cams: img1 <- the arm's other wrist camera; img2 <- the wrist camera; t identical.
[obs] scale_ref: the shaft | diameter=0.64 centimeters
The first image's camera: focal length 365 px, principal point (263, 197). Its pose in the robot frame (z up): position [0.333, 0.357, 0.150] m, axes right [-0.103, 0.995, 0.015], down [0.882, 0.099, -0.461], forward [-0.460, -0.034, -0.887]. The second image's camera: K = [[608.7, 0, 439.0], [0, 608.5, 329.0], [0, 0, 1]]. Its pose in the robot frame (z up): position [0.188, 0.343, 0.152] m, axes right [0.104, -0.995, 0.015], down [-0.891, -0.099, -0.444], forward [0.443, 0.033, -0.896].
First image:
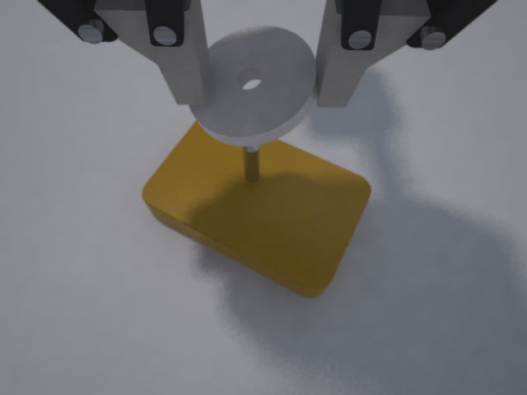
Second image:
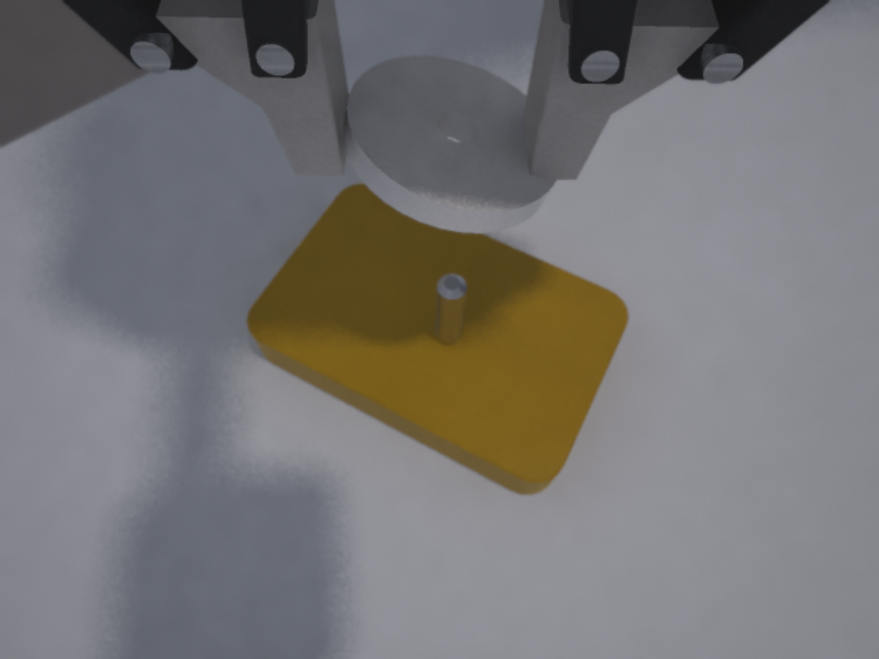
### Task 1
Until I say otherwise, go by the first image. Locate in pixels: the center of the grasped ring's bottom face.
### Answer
(254, 90)
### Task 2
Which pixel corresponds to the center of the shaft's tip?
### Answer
(251, 142)
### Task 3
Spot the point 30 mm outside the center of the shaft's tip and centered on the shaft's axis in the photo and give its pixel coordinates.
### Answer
(249, 82)
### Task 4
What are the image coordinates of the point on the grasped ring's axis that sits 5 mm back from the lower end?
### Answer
(249, 78)
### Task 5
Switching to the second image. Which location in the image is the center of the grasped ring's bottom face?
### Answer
(449, 151)
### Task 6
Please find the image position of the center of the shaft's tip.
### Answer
(452, 283)
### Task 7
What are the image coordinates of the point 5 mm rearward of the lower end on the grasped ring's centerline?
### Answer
(458, 128)
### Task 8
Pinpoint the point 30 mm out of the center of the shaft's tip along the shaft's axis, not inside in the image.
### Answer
(458, 192)
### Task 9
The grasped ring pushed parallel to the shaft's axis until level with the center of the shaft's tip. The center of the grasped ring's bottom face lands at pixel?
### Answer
(445, 259)
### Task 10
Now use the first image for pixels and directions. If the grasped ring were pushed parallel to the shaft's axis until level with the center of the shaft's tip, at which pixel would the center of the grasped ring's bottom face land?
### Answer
(254, 156)
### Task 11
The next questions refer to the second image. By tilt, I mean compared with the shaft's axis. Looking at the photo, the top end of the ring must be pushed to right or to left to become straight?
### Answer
left
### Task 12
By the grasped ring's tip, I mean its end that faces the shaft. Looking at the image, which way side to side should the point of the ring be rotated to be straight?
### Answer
Right
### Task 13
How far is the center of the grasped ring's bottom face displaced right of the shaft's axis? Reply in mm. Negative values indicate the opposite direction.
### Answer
-1.8
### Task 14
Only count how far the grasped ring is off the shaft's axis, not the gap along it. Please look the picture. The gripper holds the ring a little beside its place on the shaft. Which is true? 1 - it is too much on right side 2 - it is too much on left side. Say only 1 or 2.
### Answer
2
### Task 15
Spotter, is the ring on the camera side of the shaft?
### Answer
No
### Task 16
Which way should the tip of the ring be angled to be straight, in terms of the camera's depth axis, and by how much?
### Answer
Away from the camera, 7.1°
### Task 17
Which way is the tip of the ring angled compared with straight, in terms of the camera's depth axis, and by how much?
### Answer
Toward the camera, 7.1°
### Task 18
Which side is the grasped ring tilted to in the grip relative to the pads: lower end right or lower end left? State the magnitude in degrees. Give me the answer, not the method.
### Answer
Left, 14.2°
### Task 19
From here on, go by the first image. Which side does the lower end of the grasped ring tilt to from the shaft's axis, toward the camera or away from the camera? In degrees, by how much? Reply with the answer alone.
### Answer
Away, 5.9°
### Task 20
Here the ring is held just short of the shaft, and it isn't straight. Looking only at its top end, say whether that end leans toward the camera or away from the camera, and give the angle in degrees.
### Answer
Toward the camera, 5.9°
